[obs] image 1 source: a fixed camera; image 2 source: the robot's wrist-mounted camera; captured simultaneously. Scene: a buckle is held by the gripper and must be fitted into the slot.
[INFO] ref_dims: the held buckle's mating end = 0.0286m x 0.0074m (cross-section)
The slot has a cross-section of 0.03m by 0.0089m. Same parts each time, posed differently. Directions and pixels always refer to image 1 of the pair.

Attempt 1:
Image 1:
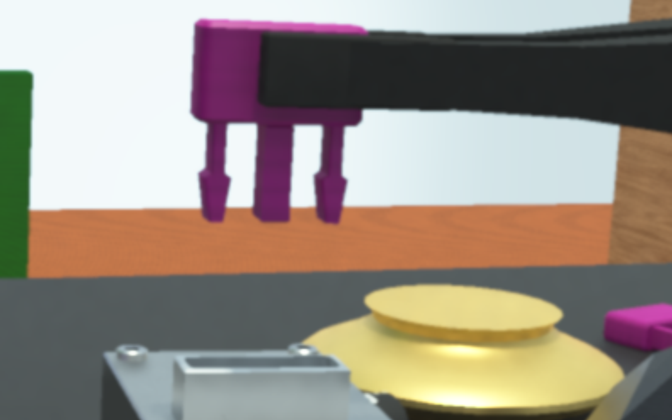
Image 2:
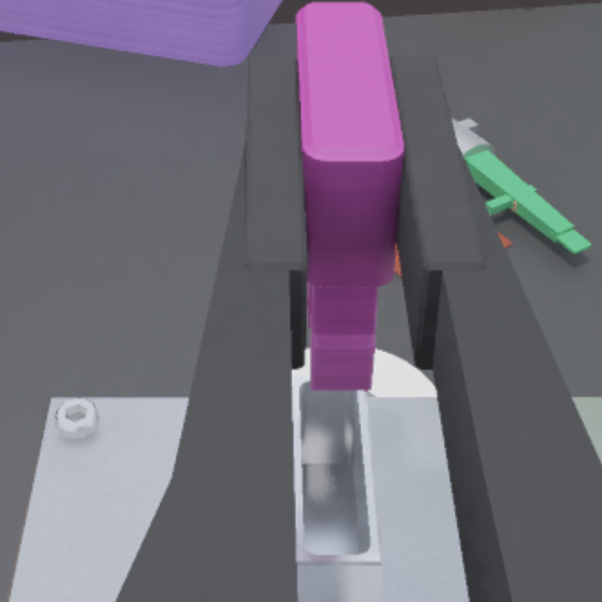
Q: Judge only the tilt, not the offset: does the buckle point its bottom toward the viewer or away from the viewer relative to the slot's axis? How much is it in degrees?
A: 0.3° toward
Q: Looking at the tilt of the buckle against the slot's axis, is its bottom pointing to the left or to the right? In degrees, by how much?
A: 0.1° left
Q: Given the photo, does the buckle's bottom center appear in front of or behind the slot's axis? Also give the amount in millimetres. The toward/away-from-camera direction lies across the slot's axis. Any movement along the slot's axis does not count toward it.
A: 0.2 mm in front
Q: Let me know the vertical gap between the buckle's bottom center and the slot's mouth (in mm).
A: 28.3

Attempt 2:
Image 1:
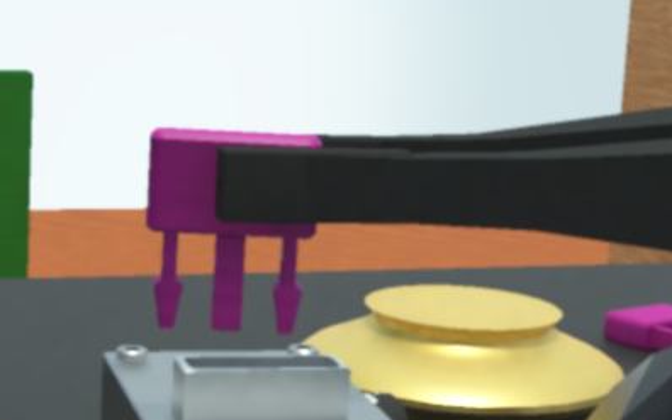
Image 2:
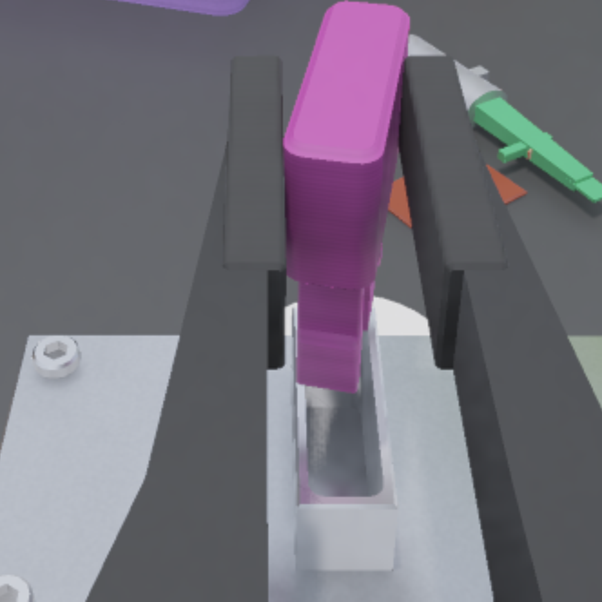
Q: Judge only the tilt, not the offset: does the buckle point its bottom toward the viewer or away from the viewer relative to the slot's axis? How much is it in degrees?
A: 0.0°
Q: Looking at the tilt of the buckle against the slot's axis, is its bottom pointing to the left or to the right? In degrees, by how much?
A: 0.3° left
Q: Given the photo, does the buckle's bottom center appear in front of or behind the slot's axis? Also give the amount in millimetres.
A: 1.3 mm in front
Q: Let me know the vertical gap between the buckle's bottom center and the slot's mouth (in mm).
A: 7.0
